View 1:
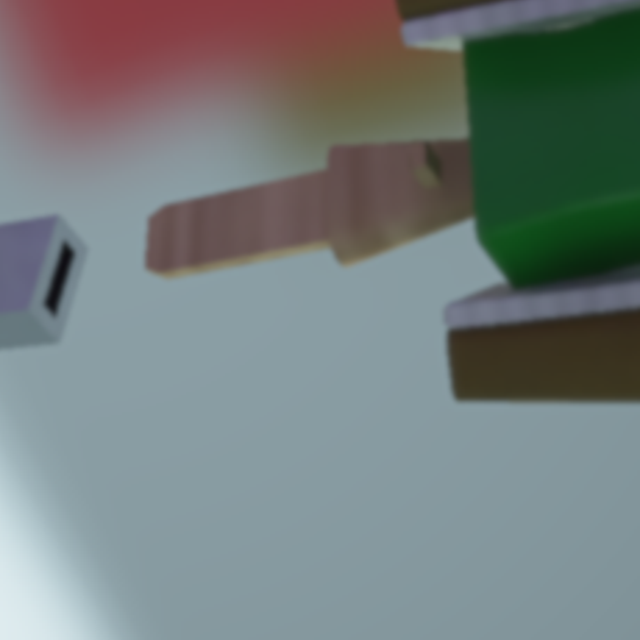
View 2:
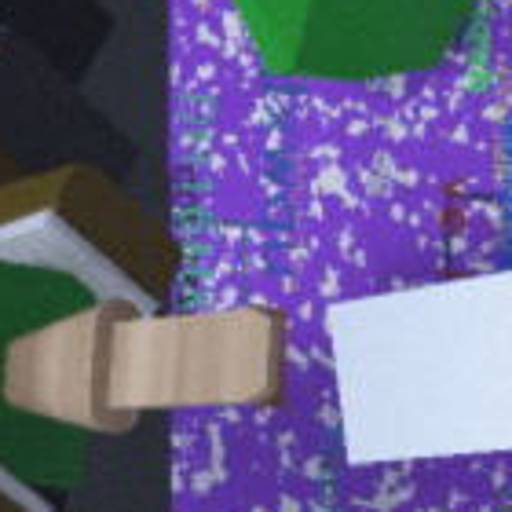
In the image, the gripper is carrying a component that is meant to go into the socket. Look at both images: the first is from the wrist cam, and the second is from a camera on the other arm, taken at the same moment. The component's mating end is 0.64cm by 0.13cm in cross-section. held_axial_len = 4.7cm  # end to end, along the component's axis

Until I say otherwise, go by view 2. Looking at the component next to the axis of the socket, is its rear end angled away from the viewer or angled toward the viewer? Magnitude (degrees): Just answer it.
0 deg
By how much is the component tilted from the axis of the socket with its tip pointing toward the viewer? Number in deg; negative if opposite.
0
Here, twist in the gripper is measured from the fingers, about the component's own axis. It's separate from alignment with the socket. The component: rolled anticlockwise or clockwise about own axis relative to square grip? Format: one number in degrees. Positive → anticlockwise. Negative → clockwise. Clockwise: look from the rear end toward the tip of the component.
-29
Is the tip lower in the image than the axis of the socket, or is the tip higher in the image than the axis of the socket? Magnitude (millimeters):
2.6 mm higher
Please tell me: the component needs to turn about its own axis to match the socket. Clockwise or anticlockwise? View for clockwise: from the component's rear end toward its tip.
clockwise
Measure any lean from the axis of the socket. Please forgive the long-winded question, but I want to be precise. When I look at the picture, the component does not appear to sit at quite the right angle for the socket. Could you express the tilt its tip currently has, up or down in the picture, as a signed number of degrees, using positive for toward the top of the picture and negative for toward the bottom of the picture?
-3°
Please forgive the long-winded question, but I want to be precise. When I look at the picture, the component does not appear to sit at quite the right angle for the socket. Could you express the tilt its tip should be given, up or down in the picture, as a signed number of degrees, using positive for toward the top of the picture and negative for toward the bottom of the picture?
+3°
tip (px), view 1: (148, 245)
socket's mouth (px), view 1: (59, 278)
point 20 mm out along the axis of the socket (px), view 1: (268, 247)
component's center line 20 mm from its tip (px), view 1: (371, 199)
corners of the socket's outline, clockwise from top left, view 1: (63, 238), (75, 252), (55, 318), (42, 305)
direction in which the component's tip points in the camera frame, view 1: [-0.83, 0.23, 0.51]
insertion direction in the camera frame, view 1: [-0.82, 0.19, 0.54]
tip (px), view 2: (273, 354)
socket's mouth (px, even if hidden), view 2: (366, 380)
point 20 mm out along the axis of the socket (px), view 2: (174, 406)
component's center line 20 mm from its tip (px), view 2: (96, 367)
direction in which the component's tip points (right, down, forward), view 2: [0.59, -0.09, -0.81]
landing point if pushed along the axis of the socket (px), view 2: (355, 341)
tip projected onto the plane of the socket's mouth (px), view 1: (70, 257)
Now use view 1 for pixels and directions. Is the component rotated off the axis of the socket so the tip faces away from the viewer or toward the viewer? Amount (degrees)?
2 deg toward
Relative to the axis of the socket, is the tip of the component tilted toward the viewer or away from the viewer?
toward
